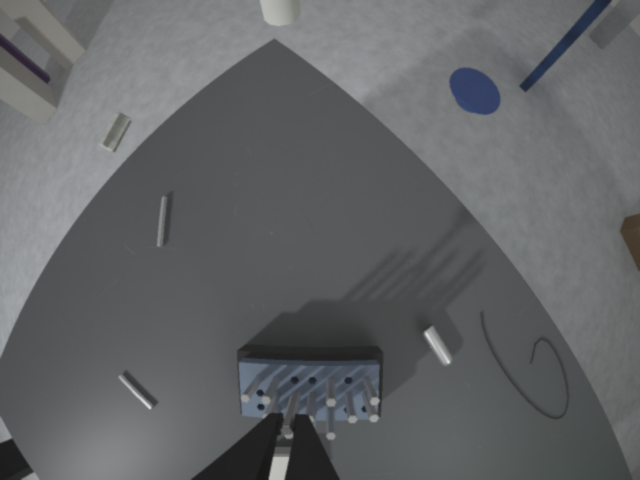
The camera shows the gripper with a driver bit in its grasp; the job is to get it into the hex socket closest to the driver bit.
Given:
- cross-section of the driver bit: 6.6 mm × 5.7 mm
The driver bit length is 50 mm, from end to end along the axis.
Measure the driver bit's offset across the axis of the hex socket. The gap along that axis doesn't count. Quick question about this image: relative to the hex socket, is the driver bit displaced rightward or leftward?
It's displaced rightward.
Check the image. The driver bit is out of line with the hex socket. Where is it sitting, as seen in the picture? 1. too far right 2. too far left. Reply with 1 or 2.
1
